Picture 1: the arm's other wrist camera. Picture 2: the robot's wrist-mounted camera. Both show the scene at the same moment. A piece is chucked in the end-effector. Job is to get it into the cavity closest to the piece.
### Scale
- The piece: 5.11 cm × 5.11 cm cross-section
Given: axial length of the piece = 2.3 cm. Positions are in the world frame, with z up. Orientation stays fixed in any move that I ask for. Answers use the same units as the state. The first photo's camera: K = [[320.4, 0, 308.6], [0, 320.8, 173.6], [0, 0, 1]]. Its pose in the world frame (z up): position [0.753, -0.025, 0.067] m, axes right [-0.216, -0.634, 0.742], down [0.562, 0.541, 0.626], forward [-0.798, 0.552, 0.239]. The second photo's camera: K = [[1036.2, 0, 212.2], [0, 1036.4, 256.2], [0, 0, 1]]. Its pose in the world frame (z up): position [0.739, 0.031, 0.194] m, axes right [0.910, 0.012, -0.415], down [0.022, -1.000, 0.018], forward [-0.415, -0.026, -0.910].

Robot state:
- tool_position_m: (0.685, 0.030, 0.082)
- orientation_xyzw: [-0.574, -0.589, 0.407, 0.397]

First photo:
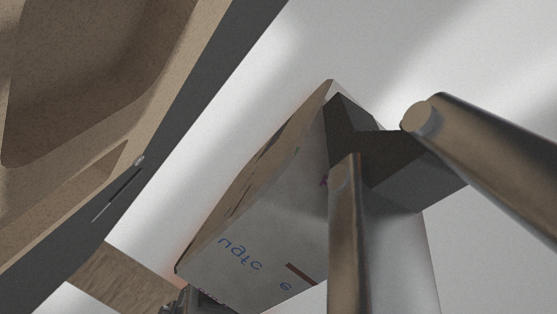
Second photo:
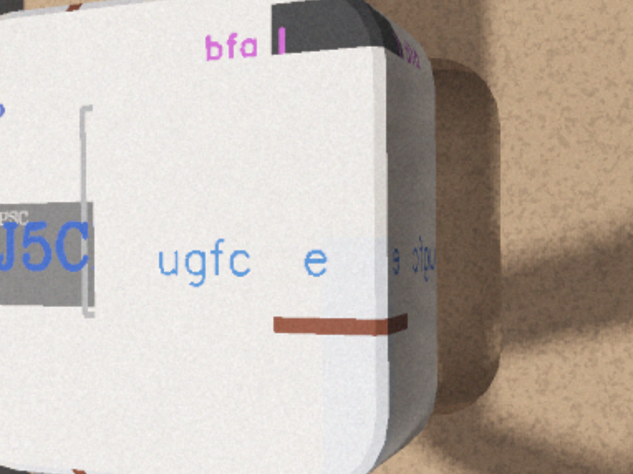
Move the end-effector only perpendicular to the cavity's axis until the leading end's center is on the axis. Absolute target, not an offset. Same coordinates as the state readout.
(0.683, 0.030, 0.082)
